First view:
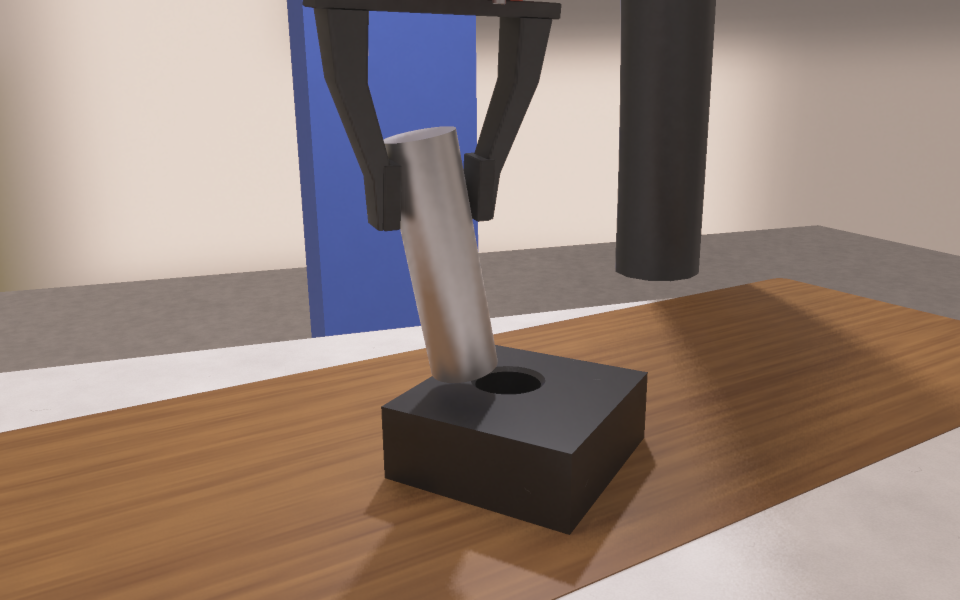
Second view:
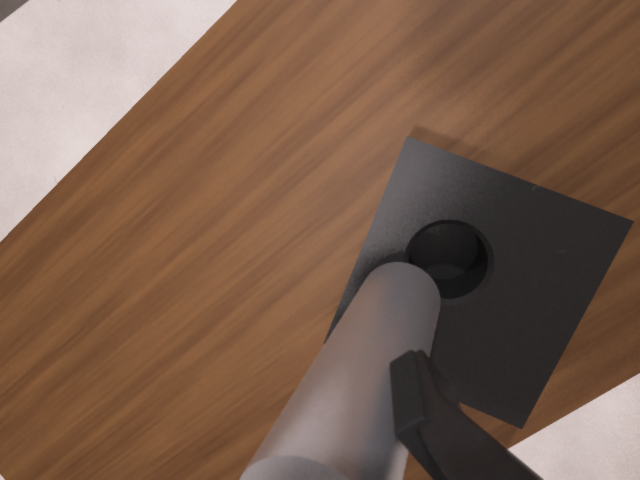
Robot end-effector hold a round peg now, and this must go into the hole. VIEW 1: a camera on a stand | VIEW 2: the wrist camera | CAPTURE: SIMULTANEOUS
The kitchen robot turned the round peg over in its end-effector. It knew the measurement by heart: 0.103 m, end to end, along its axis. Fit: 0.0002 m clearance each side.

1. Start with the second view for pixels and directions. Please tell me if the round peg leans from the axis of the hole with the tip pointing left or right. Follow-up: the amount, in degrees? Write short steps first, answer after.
Tip at (400, 299)
50 mm back along its center line: (370, 370)
If it were straight, that would be at (396, 353)
The difference has a component of 25.2 px left
At about 3.58 px/mm, that's 25.2 / 3.58 = 7.0 mm
Its rear end leans asin(7.0 / 50) = 8° that way, so its tip points right
So: 8 deg right

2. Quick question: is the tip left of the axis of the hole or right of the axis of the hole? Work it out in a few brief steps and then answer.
Tip at (400, 299), hole at (448, 263)
Gap along the axis ≈ 10.3 mm
Pushed straight in, it lands at (400, 291)
Its miss has a component of 46.3 px left
Scale that way ≈ 2.6 px/mm
Offset = 46.3 / 2.6 = 17.8 mm
So: Left

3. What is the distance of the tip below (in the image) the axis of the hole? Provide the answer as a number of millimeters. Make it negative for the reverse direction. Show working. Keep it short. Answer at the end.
Tip at (400, 299), hole at (448, 263)
Gap along the axis ≈ 10.3 mm
Pushed straight in, it lands at (400, 291)
Its miss has a component of 30.7 px down in the image
Scale that way ≈ 2.46 px/mm
Offset = 30.7 / 2.46 = 12.5 mm
So: +12.5

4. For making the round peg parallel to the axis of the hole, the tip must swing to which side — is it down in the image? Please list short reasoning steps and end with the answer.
Tip at (400, 299)
50 mm back along its center line: (370, 370)
If it were straight, that would be at (396, 353)
The difference has a component of 19.8 px down in the image
At about 3.33 px/mm, that's 19.8 / 3.33 = 5.9 mm
Its rear end leans asin(5.9 / 50) = 7° that way, so its tip points up in the image
So: Yes

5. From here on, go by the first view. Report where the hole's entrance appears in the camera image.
(507, 379)

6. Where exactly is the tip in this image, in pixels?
(464, 366)

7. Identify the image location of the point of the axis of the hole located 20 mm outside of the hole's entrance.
(507, 338)

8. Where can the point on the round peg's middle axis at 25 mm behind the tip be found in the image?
(454, 315)

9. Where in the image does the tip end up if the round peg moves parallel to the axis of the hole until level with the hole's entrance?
(464, 388)

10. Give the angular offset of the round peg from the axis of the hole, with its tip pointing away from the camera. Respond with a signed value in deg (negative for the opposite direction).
+6

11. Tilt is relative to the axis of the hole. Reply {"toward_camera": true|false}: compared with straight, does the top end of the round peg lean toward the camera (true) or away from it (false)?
{"toward_camera": true}
